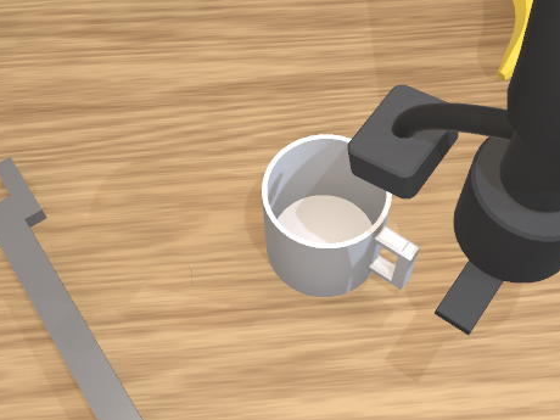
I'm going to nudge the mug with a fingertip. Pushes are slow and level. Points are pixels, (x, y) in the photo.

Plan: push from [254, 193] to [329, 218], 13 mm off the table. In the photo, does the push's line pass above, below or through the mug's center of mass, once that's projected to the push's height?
Above it

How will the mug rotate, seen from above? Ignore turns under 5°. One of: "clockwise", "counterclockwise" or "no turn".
clockwise
